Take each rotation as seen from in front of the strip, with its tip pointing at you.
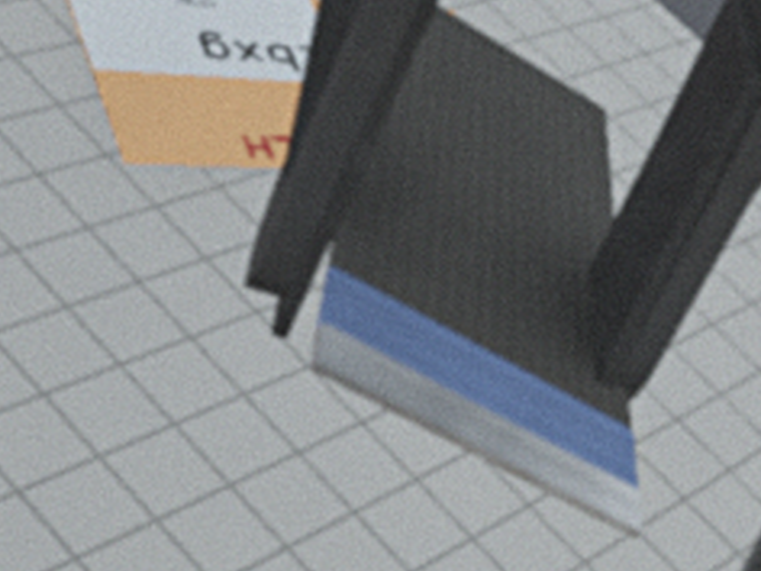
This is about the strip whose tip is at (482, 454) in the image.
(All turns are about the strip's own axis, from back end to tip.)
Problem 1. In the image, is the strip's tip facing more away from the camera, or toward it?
toward

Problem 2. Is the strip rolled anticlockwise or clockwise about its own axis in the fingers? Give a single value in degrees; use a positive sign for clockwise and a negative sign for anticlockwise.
12.6
